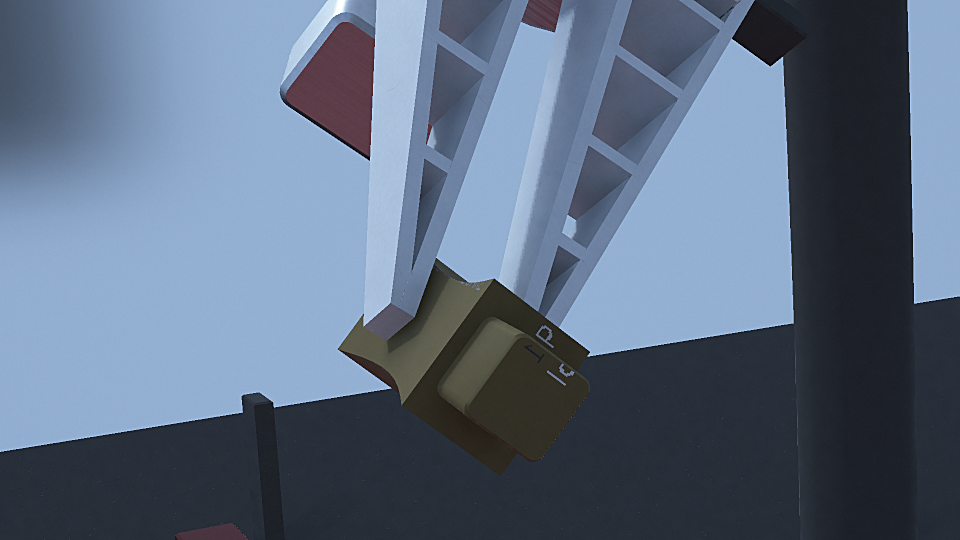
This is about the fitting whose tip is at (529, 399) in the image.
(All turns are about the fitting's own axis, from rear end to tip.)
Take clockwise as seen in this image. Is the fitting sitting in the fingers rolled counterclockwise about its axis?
no
